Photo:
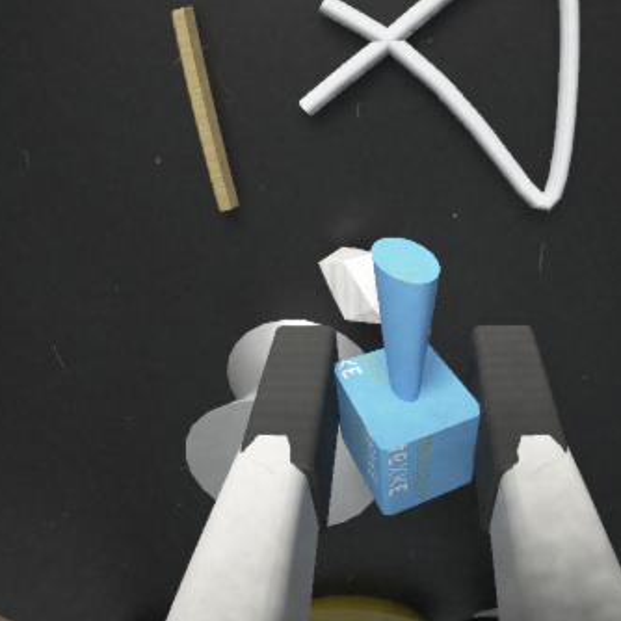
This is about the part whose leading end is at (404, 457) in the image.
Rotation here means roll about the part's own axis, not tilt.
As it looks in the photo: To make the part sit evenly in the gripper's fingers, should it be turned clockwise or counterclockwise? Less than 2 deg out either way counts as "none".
Clockwise
